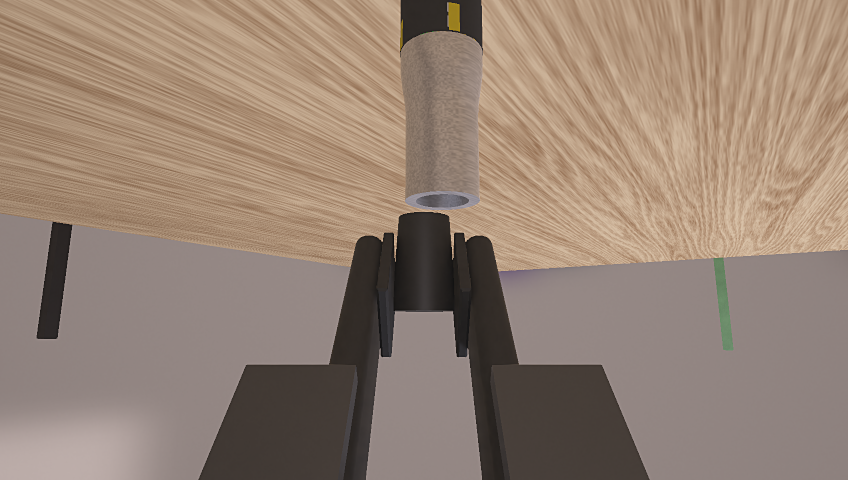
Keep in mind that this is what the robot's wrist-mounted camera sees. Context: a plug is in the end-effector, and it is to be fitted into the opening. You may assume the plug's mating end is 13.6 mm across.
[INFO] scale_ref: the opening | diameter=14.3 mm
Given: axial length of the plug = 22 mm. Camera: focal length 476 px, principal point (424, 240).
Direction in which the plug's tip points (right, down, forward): [0.00, -0.98, 0.17]
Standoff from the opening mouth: 7.3 mm
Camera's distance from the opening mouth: 12.8 cm
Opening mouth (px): (442, 201)
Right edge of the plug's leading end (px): (449, 217)
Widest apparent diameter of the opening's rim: 53 px
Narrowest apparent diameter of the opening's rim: 14 px
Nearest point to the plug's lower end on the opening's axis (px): (442, 228)
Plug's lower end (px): (424, 217)
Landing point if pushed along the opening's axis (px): (424, 188)
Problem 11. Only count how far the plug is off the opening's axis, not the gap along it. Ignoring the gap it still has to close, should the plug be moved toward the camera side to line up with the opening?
No
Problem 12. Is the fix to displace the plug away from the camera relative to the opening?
Yes
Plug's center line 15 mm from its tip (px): (424, 280)
